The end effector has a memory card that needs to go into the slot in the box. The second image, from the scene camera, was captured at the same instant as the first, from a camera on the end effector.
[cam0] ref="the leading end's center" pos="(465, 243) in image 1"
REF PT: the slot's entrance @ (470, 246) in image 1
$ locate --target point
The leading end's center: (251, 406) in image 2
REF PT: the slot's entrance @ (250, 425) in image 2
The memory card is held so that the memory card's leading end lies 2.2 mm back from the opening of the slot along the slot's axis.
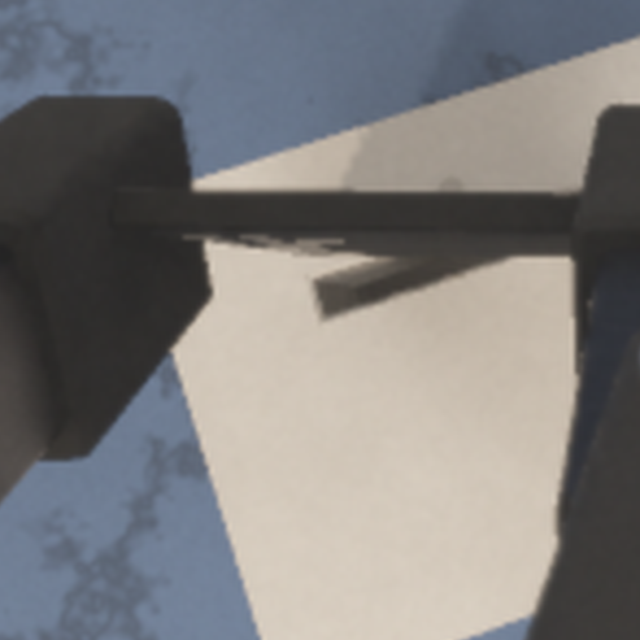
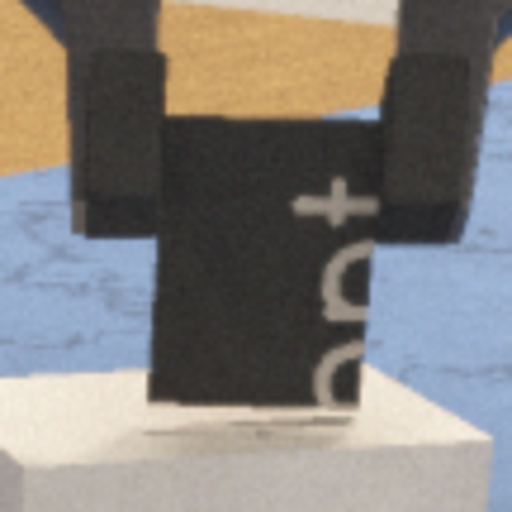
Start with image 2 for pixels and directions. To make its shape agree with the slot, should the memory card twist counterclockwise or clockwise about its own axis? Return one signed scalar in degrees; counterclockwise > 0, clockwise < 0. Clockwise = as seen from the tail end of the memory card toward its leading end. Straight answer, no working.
+19

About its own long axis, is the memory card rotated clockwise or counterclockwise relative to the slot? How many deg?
Clockwise, 19 deg

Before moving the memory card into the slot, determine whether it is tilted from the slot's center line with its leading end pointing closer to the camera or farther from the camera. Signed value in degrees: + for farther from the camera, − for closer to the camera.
-2

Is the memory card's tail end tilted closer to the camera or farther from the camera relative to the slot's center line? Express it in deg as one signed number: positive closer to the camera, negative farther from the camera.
-2

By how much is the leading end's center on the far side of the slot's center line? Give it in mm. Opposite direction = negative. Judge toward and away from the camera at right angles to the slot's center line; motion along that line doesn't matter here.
0

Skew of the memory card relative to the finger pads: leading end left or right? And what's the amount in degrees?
0 deg
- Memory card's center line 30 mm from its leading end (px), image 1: (359, 213)
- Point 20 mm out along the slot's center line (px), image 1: (415, 218)
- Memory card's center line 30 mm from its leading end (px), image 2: (272, 136)
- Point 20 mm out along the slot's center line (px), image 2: (263, 249)
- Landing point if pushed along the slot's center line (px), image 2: (250, 425)
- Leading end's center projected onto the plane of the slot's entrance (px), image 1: (470, 246)

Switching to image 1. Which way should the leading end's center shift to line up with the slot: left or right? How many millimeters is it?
0 mm
